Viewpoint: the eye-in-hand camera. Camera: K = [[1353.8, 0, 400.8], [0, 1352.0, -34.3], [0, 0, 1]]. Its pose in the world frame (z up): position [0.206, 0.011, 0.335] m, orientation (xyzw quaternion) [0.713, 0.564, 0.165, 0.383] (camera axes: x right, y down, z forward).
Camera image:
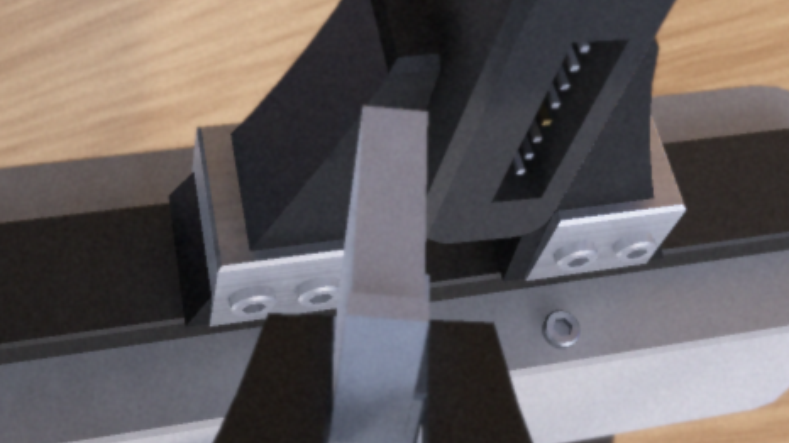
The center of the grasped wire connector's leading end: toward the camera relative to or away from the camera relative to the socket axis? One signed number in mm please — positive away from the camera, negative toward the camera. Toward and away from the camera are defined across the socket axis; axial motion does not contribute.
-6.7

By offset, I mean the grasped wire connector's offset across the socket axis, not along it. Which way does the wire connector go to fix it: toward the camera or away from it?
Away from the camera, 6.7 mm.

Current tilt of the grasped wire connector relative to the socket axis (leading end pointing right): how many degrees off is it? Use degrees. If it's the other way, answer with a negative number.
13

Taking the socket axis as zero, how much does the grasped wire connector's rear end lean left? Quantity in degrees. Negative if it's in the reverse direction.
13

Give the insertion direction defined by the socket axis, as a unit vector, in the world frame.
[-0.17, -0.38, -0.91]

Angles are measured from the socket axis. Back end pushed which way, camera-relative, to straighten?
Away from the camera.

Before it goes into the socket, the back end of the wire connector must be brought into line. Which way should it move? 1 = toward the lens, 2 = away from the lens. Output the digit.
2

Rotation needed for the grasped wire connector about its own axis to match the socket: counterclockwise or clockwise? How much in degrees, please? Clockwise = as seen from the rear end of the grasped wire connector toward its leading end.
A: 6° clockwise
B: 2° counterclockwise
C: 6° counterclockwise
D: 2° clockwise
A

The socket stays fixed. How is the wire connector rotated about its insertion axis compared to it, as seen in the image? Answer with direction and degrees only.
counterclockwise 6 degrees

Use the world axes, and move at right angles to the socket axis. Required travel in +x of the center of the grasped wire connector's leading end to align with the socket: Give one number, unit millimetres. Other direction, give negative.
8.2

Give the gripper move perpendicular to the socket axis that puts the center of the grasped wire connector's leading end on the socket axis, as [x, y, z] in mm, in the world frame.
[8.2, 15.6, -8.1]

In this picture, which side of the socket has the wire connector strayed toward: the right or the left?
It has strayed toward the left.

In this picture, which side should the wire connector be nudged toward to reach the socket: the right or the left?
It should be nudged toward the right.

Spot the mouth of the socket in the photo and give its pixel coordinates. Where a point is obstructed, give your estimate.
(555, 126)

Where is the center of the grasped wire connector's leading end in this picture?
(379, 205)

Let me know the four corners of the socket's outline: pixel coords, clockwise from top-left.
(572, 42), (629, 39), (541, 198), (490, 202)

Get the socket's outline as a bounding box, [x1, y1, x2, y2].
[490, 39, 629, 202]

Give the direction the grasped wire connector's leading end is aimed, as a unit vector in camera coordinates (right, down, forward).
[0.03, -0.66, 0.75]

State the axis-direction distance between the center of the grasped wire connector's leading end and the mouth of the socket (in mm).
6.3 mm

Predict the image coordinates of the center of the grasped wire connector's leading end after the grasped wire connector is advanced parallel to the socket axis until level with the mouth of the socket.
(365, 148)

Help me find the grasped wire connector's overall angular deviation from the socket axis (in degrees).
18°
